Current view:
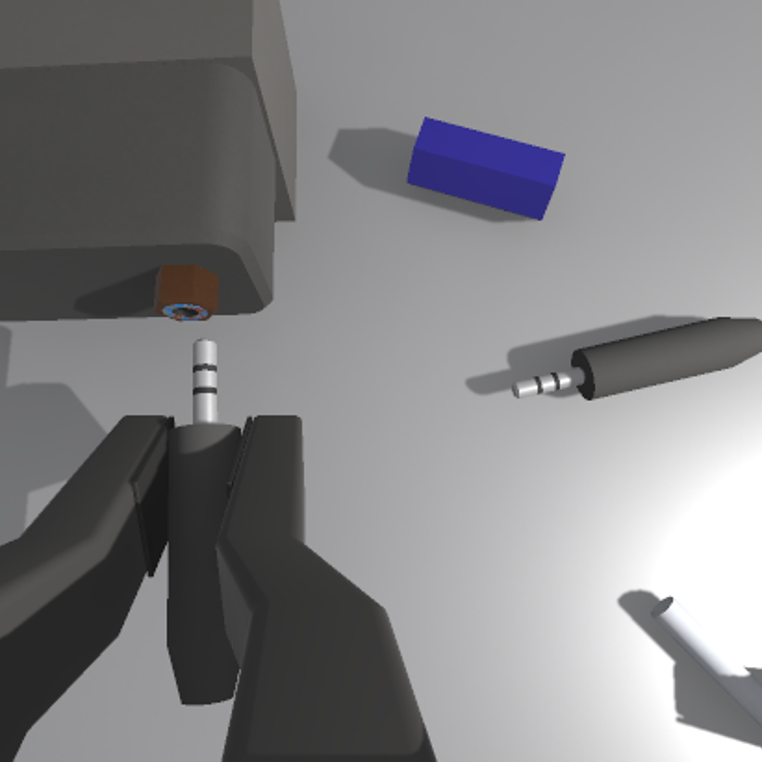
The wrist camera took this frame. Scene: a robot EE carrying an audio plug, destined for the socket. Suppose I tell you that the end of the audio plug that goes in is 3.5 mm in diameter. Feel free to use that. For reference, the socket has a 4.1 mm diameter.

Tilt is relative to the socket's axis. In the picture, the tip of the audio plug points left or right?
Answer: left
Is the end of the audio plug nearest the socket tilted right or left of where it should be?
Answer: left
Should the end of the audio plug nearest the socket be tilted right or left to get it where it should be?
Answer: right
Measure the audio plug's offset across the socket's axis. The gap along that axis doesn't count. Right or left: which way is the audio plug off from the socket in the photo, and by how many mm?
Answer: Right, 3 mm
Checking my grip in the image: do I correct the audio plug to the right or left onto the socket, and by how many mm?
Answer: Left, 3 mm
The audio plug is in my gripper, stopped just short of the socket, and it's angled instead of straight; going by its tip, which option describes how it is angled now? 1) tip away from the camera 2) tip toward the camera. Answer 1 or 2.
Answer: 1
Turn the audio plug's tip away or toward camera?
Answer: toward
